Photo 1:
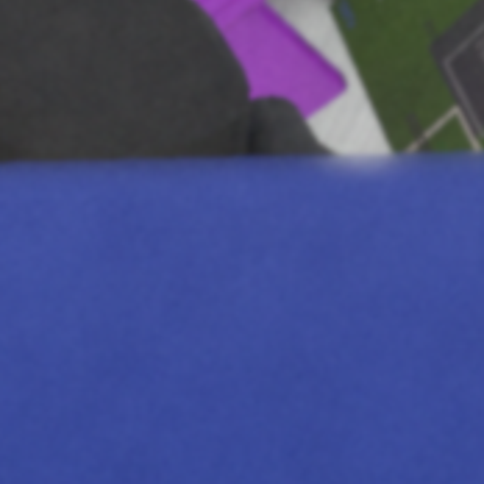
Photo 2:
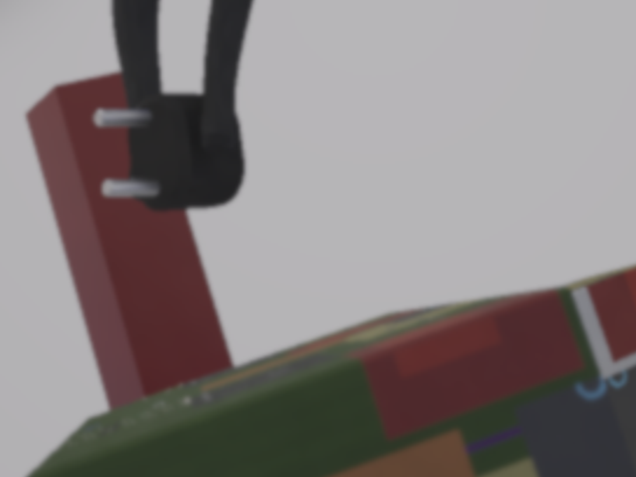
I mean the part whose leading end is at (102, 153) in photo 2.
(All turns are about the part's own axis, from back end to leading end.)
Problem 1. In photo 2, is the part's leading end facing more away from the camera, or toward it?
toward
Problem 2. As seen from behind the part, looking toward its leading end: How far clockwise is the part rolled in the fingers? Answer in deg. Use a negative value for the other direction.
-13
